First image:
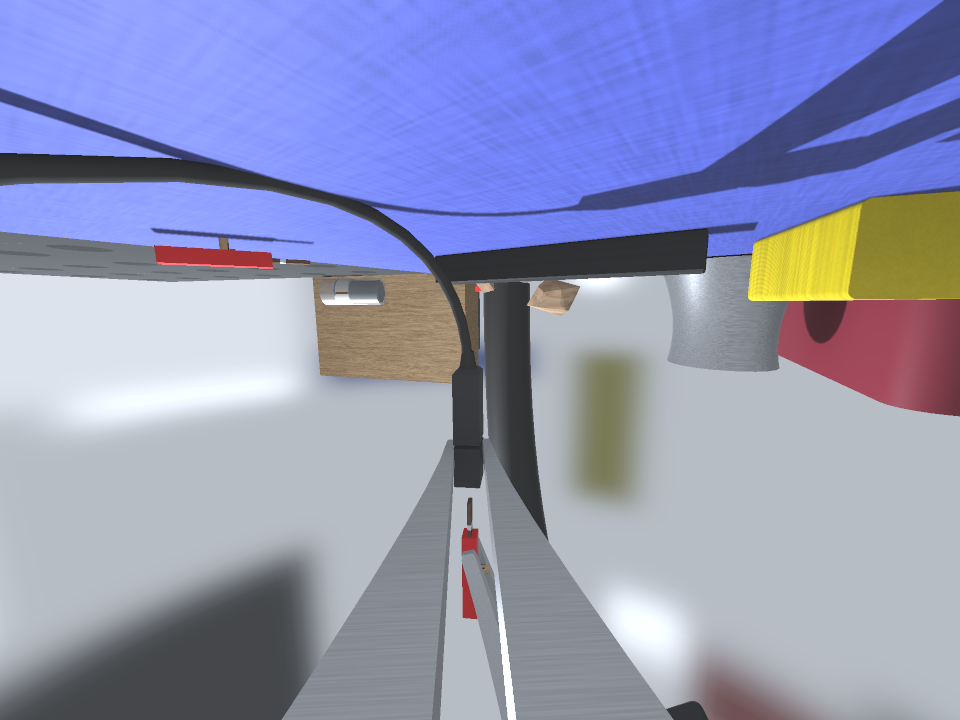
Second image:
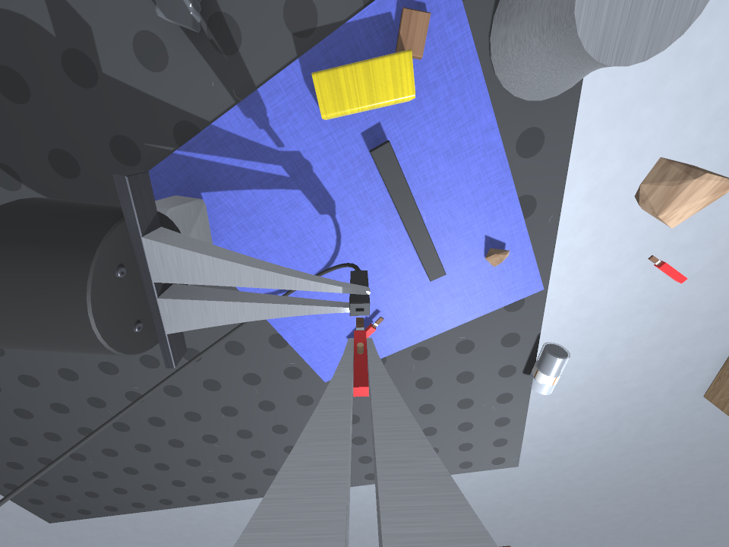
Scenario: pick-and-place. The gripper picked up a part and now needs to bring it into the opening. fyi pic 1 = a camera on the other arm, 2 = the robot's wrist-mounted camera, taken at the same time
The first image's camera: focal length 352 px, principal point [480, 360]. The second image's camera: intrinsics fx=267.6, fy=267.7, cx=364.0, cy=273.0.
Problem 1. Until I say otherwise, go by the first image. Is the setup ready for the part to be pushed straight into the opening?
Yes. It's lined up and straight, so guide it straight in.
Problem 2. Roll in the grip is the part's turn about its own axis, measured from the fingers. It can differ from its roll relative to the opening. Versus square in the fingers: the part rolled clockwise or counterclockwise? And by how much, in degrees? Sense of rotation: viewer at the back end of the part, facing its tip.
Unclear from this view: probably between 22° clockwise and 11° counterclockwise. A closer look or another angle would help.
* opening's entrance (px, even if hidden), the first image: [469, 480]
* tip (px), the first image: [469, 500]
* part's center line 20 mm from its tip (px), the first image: [470, 547]
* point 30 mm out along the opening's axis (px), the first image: [470, 551]
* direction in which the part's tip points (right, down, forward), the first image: [-0.01, -0.99, -0.16]
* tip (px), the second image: [359, 318]
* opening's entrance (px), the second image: [359, 309]
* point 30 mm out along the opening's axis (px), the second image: [360, 345]
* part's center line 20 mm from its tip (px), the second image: [360, 343]
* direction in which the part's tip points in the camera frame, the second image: [-0.03, -0.47, 0.88]
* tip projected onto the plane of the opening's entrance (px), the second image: [359, 309]
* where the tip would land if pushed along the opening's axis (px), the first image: [469, 480]
